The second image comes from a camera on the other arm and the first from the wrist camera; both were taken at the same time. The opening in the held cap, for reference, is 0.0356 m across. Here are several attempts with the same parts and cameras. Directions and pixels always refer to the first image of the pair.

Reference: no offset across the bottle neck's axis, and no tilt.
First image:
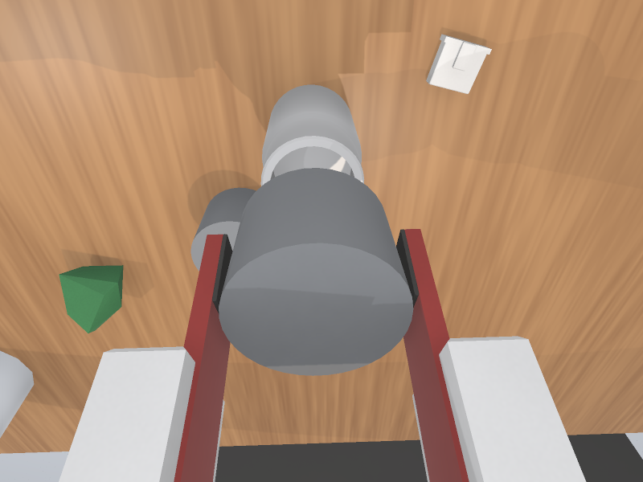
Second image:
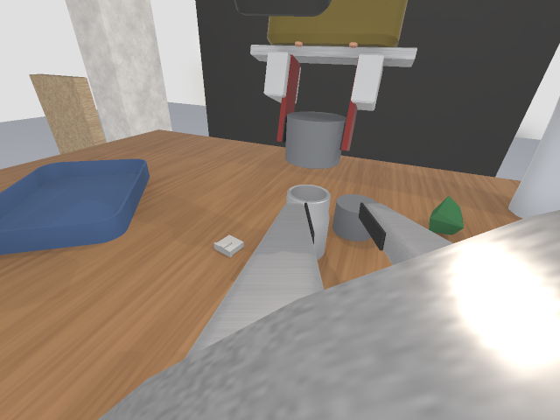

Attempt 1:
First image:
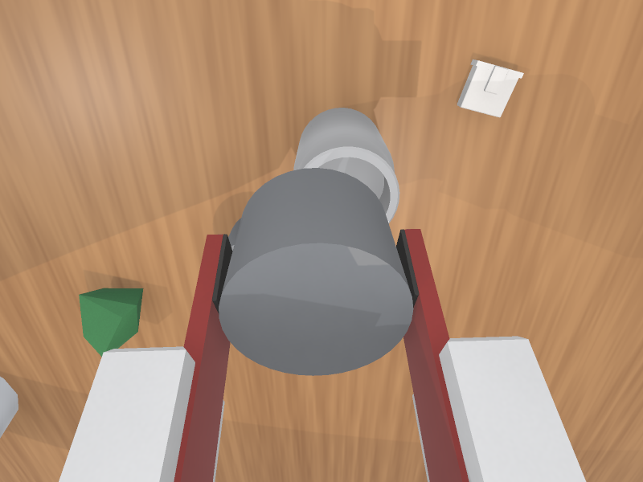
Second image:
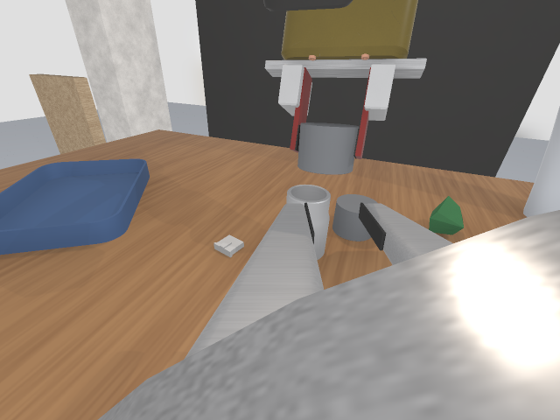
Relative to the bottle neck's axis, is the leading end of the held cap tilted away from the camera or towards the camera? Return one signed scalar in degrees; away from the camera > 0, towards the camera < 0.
-7
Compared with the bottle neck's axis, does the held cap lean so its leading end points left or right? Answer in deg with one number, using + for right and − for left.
-2
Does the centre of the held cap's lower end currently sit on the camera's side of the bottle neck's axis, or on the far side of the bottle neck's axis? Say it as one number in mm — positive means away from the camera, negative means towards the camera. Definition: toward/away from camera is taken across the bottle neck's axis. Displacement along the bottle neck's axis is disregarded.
0.2
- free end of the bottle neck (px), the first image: [346, 199]
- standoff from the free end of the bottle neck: 21.9 mm

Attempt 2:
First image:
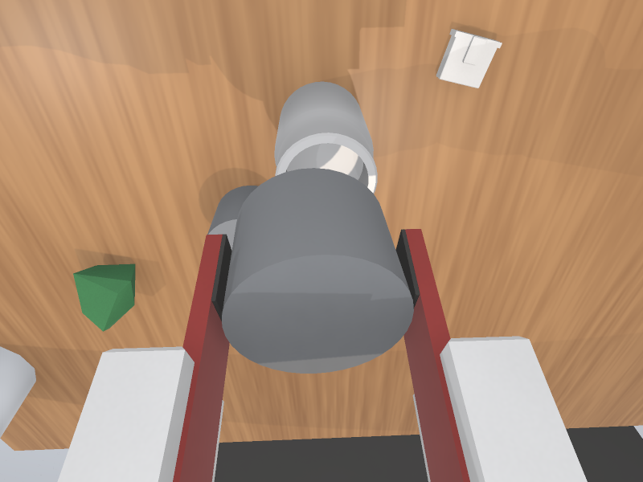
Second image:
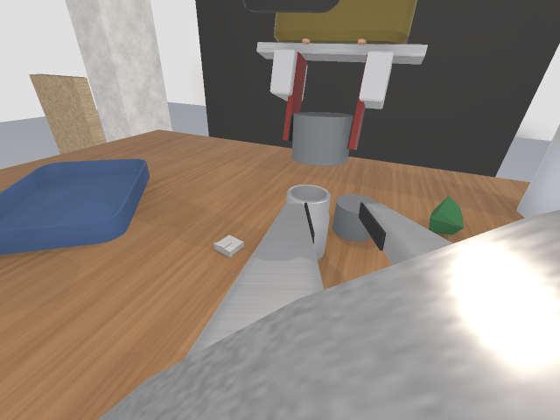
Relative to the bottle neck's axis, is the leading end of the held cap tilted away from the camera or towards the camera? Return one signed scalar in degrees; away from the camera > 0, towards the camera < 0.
-4
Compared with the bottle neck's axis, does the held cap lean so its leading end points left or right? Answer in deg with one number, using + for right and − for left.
-2
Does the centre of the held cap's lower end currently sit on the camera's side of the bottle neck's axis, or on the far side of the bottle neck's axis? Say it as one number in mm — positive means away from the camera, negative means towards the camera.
-0.8
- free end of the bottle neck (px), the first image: [326, 183]
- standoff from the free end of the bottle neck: 28.5 mm
